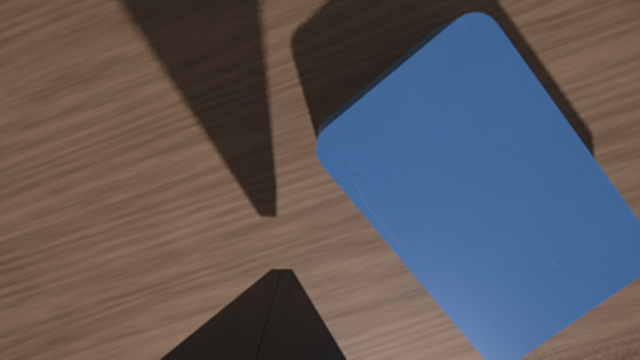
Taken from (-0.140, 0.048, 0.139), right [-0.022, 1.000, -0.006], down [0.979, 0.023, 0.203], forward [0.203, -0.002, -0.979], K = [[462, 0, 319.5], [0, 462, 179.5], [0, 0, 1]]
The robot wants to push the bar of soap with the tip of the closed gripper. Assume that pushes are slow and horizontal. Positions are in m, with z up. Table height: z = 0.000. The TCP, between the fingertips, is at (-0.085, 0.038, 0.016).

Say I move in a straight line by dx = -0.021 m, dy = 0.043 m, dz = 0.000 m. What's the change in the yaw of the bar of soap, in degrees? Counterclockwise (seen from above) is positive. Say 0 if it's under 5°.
0
